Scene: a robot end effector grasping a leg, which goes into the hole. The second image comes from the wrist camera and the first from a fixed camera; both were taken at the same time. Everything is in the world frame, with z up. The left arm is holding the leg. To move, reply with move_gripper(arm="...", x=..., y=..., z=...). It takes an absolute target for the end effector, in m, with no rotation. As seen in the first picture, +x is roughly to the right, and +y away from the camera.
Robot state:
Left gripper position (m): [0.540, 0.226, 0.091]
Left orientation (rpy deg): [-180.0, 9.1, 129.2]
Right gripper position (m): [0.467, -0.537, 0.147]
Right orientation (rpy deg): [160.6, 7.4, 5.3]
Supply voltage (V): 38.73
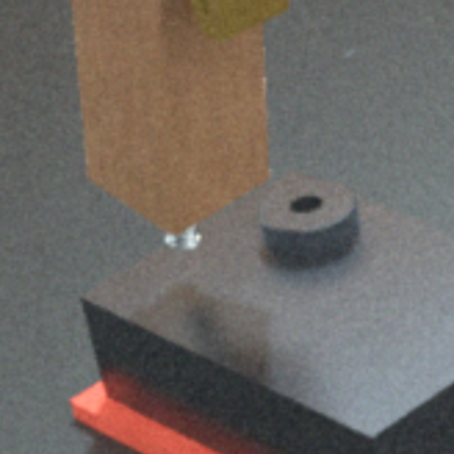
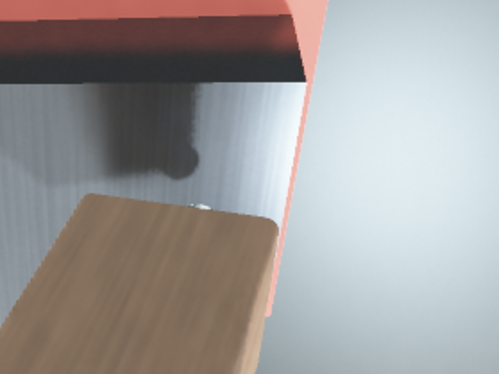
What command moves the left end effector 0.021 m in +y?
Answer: move_gripper(arm="left", x=0.540, y=0.247, z=0.091)

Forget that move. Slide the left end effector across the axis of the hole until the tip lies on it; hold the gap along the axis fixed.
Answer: move_gripper(arm="left", x=0.563, y=0.236, z=0.091)
